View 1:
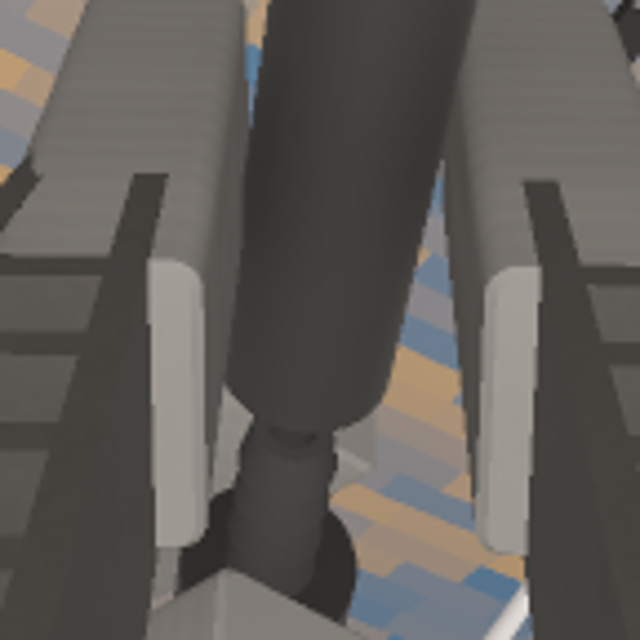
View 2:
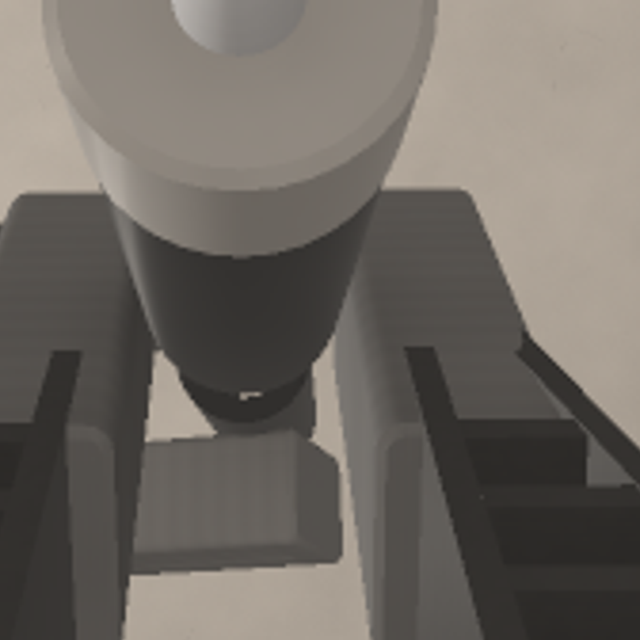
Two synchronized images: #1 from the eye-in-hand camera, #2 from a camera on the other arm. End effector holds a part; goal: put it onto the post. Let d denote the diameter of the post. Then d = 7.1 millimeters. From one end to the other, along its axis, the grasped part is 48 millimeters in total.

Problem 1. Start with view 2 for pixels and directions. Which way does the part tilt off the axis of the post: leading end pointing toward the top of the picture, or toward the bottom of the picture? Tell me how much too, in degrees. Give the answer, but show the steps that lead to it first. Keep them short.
Leading end at (242, 352)
30 mm back along its center line: (258, 395)
If it were straight, that would be at (243, 398)
The difference has a component of 2.4 px toward the top of the picture
At about 9.77 px/mm, that's 2.4 / 9.77 = 0.2 mm
Its back end leans asin(0.2 / 30) = 0° that way
Answer: 0°
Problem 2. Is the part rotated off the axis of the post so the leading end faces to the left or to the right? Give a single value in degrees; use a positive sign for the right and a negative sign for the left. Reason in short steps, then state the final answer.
Leading end at (242, 352)
30 mm back along its center line: (258, 395)
If it were straight, that would be at (243, 398)
The difference has a component of 15.9 px to the right
At about 9.62 px/mm, that's 15.9 / 9.62 = 1.7 mm
Its back end leans asin(1.7 / 30) = 3° that way, so its leading end points to the left
Answer: -3
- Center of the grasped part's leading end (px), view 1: (303, 363)
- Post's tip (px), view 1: (293, 426)
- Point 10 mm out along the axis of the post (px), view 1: (310, 335)
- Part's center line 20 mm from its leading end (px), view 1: (345, 144)
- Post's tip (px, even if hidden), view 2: (243, 337)
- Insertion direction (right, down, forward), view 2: [-0.02, -0.34, -0.94]
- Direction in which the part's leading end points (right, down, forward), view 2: [-0.07, -0.33, -0.94]
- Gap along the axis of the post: 7.1 mm
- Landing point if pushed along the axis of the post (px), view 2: (242, 338)
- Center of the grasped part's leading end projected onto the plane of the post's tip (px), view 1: (292, 426)
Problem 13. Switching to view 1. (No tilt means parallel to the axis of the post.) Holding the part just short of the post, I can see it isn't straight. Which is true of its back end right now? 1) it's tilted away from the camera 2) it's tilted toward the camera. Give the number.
1
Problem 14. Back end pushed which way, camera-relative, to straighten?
Toward the camera.
